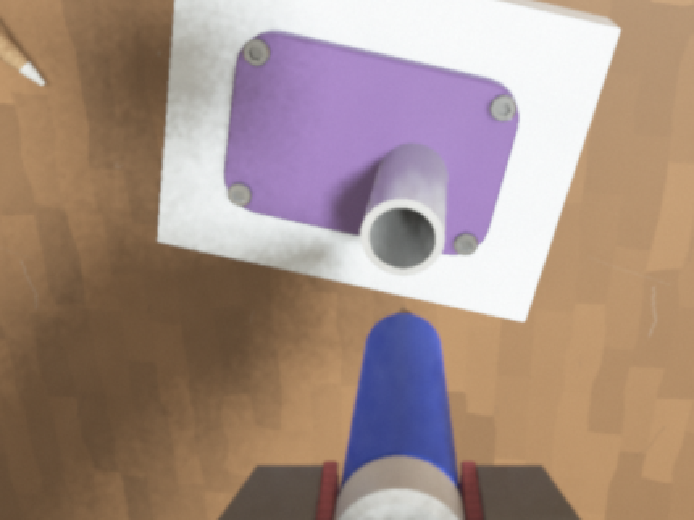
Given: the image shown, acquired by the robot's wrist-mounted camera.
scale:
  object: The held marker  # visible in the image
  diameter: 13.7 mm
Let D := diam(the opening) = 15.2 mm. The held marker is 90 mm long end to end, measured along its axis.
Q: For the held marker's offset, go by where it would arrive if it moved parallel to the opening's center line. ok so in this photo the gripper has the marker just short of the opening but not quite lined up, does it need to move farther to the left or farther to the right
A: farther to the left
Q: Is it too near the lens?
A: No
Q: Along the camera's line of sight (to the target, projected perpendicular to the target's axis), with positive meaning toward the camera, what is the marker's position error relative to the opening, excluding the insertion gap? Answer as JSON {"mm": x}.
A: {"mm": -9.0}
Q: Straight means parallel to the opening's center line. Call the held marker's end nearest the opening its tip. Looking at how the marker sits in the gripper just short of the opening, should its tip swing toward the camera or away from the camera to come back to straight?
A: Its tip should swing 15° toward the camera.
